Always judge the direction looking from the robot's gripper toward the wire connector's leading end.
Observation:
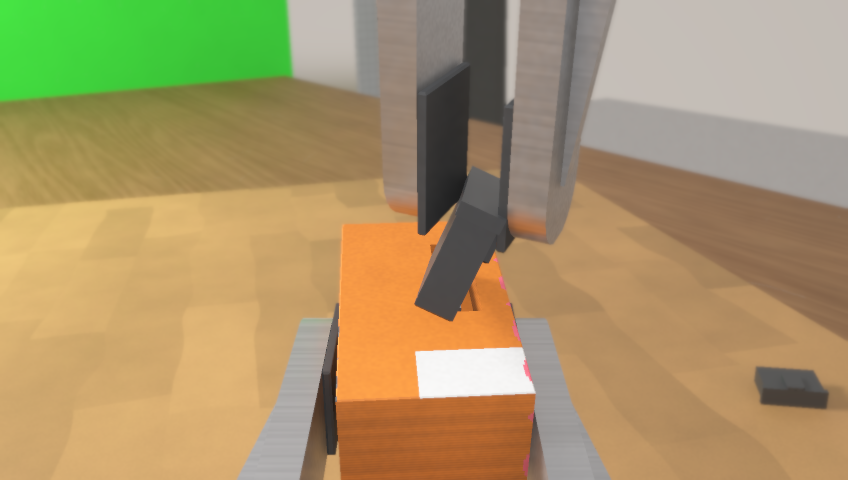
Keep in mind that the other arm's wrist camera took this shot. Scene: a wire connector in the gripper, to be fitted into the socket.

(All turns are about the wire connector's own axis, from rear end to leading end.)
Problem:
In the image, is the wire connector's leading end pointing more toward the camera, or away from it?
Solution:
away
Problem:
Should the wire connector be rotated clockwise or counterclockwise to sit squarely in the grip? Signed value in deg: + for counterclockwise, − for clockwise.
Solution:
-18
